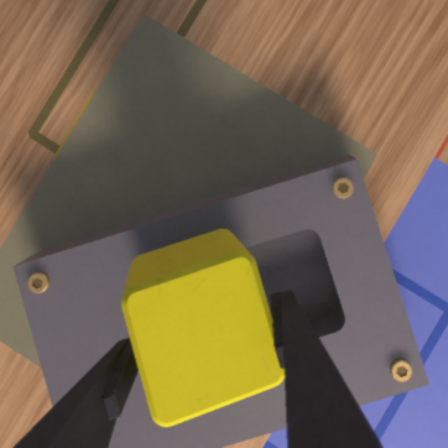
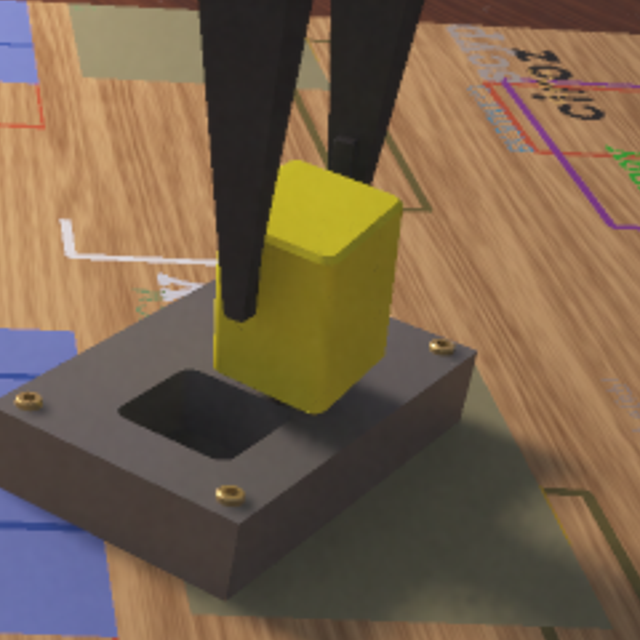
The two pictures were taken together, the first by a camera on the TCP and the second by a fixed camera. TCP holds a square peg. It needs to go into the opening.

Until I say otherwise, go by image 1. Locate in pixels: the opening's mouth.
(282, 292)

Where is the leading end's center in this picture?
(194, 293)

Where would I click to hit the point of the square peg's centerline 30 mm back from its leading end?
(203, 329)

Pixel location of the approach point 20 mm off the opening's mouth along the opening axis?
(282, 320)

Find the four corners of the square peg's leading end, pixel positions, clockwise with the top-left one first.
(133, 261), (227, 230), (254, 325), (160, 359)

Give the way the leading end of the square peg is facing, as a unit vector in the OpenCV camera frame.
[-0.15, 0.12, 0.98]

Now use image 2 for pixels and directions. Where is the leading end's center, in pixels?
(298, 362)

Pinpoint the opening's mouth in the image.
(205, 413)

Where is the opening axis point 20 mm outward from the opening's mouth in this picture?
(220, 318)

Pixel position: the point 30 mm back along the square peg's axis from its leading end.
(309, 231)

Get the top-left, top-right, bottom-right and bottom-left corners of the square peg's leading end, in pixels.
(214, 370), (282, 312), (383, 354), (316, 417)

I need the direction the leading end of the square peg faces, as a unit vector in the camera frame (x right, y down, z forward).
[0.06, 0.71, 0.70]

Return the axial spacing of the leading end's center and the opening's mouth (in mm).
6 mm

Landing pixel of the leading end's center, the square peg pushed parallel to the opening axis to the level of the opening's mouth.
(293, 392)

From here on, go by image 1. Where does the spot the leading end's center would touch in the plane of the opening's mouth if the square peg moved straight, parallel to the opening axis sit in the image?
(198, 285)

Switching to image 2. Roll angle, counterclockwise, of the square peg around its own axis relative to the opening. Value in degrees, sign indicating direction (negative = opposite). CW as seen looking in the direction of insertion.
-1

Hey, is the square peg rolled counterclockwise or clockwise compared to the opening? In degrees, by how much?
Clockwise, 1°

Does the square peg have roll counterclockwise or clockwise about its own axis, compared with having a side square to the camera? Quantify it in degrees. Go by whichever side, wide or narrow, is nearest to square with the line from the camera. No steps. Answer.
Clockwise, 31°

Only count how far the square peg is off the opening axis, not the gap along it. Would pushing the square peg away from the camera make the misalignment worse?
Yes

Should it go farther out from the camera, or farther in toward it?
Farther in toward the camera, 13 mm.

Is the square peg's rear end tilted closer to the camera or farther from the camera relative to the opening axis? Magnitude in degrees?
Closer, 11°

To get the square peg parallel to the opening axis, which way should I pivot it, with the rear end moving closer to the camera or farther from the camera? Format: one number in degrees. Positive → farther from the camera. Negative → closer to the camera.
11

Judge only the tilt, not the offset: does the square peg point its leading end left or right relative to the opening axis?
Right

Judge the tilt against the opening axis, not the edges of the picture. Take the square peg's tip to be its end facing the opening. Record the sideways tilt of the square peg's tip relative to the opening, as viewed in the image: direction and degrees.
Right, 5°

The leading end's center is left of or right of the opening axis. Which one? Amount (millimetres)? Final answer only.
Right, 16 mm

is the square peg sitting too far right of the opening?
yes

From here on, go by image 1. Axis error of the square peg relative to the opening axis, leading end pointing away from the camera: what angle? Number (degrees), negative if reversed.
6

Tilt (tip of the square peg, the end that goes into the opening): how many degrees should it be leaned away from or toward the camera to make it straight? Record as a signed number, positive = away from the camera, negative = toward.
-6°
